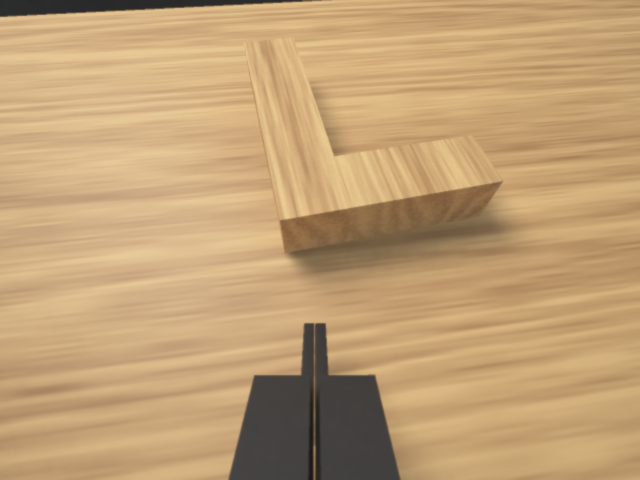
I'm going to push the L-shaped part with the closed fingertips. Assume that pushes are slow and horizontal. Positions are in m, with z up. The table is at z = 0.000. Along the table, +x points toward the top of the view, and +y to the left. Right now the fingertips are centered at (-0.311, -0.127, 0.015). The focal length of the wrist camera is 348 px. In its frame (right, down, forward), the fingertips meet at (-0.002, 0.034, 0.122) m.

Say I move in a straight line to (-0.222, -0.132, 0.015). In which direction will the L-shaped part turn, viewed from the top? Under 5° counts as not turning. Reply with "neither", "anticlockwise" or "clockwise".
neither

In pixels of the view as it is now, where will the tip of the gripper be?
(327, 155)

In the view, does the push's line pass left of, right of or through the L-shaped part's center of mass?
Through it
